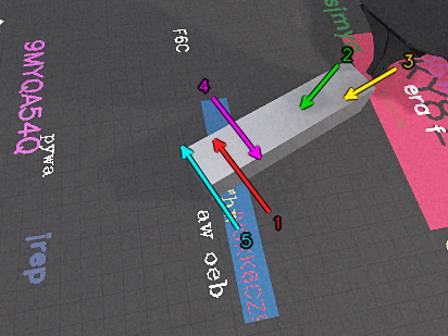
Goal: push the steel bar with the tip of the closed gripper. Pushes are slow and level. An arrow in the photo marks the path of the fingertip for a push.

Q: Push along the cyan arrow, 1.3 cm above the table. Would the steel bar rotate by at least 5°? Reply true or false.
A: true
